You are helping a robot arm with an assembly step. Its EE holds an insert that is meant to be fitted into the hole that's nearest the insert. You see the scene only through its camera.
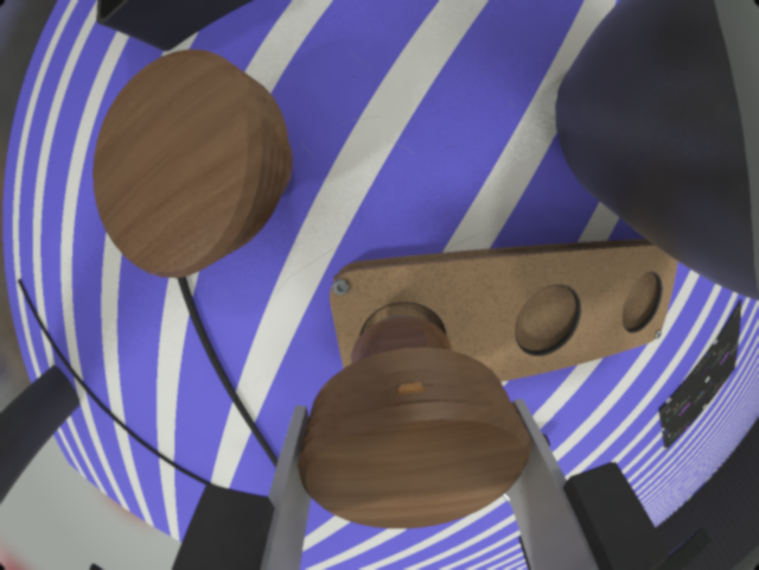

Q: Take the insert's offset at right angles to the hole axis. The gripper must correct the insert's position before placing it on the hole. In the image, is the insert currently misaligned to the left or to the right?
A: To the left
